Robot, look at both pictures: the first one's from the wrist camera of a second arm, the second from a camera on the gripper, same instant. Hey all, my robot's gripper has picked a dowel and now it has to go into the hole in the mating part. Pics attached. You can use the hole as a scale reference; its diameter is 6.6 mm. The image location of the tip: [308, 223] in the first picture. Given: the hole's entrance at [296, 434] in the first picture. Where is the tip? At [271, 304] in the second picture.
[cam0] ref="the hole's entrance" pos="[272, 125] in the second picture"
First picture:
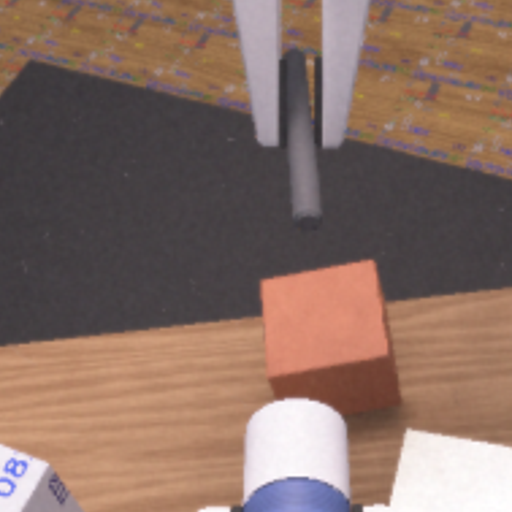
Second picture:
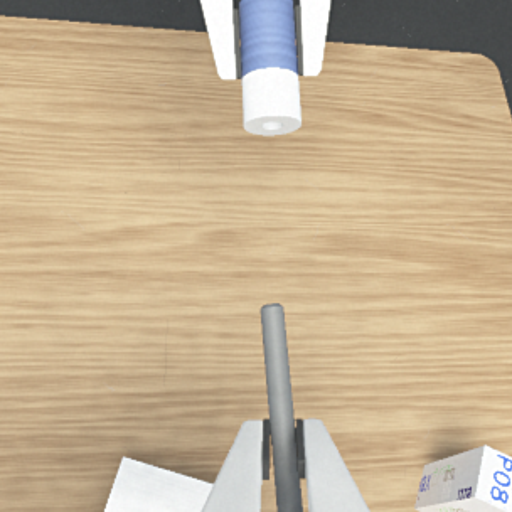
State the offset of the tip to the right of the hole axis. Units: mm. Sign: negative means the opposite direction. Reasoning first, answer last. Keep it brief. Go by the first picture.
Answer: Tip at [308, 223], hole at [296, 434]
Gap along the axis ≈ 51.8 mm
Pushed straight in, it lands at [313, 428]
Its miss has a component of 16.7 px right
Scale that way ≈ 5.85 px/mm
Offset = 16.7 / 5.85 = 2.9 mm
Final answer: 2.9
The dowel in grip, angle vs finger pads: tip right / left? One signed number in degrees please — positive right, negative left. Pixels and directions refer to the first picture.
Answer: 4
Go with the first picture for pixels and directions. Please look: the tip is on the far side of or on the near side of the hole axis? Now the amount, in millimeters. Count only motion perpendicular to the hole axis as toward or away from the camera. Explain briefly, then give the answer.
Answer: The first picture: tip at [308, 223], hole at [296, 434]
The second picture: tip at [271, 304], hole at [272, 125]
Let g be the gap along the axis, d the offset away from the first picture's camera, and s the offset to the right in the first picture
s ≈ 2.9 mm
In the first picture it looks 41.3 mm out along the axis: 0.78 g - 0.63 d + 0.01 s = 41.3
In the second picture it looks 48.1 mm out along the axis: 0.94 g + 0.35 d - 0.01 s = 48.1
Solving: g = 51.7 mm, d = -1.4 mm
Final answer: Near side, 1.4 mm
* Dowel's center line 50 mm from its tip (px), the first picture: [296, 90]
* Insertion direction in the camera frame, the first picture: [0.01, 0.49, -0.87]
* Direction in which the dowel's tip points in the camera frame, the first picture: [0.05, 0.49, -0.87]
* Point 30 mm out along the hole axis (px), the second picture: [277, 224]
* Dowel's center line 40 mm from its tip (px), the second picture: [286, 470]
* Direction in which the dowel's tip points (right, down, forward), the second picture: [-0.09, -0.92, 0.37]
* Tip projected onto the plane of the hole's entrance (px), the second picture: [262, 124]
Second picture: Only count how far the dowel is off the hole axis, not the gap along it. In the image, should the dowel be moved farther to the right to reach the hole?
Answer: Yes
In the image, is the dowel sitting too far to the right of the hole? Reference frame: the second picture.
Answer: No
